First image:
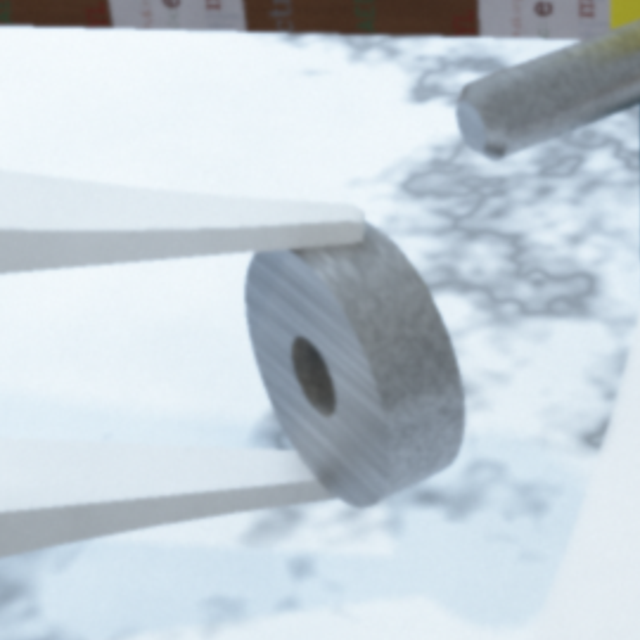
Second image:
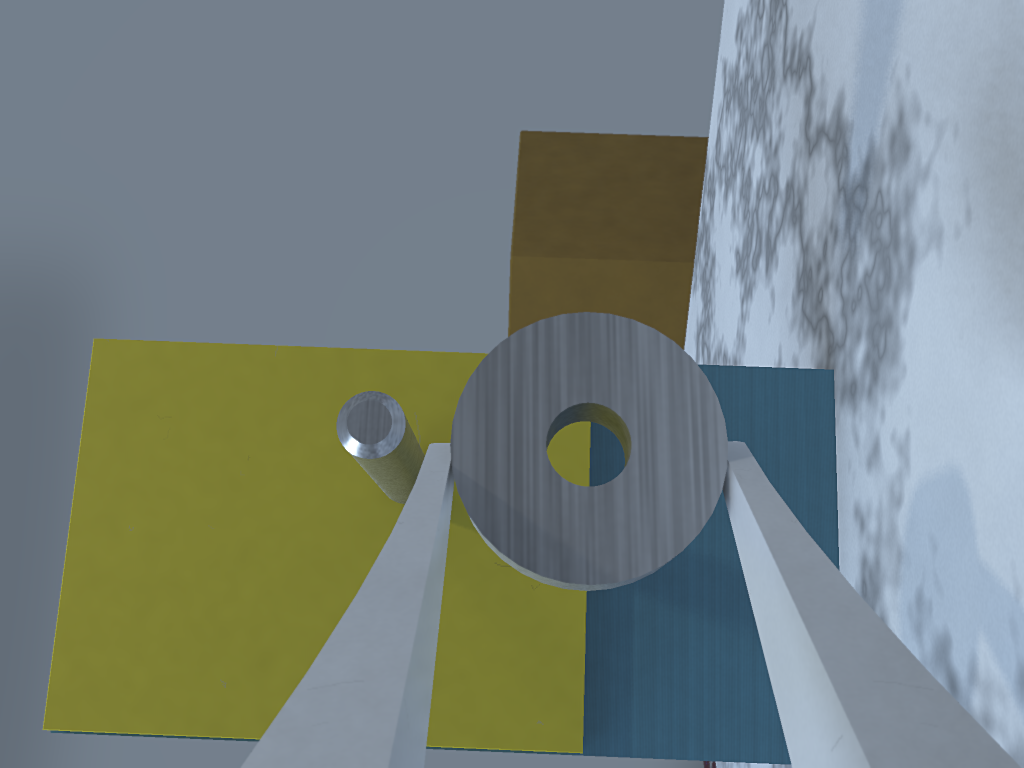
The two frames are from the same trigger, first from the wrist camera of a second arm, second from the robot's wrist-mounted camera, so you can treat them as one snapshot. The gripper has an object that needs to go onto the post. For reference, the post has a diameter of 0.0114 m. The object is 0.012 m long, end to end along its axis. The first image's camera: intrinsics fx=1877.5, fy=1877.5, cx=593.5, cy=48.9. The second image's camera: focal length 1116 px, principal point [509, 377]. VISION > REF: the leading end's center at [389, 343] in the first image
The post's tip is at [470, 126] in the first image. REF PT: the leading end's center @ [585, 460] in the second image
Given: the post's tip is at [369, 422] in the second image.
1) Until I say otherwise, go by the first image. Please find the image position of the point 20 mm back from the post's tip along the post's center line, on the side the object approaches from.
[340, 175]
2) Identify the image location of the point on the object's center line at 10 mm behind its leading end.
[328, 370]
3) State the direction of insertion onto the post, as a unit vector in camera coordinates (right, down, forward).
[0.80, -0.30, 0.52]
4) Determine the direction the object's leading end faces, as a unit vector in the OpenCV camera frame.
[0.79, -0.28, 0.55]
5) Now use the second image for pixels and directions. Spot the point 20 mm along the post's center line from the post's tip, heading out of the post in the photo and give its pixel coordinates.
[351, 396]
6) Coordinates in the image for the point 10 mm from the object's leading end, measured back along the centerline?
[588, 447]
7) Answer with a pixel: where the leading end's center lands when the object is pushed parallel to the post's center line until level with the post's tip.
[580, 471]
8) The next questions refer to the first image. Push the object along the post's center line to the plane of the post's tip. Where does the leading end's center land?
[457, 313]
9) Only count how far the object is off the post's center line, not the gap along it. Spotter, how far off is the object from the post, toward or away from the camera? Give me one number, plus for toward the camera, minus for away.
-26.2 mm
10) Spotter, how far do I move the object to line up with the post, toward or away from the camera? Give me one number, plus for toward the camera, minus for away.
+26.2 mm
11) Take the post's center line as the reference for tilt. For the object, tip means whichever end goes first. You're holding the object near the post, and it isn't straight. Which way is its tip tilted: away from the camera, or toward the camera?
away
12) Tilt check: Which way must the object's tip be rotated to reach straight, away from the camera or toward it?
The tip must be rotated 1.7° toward the camera.
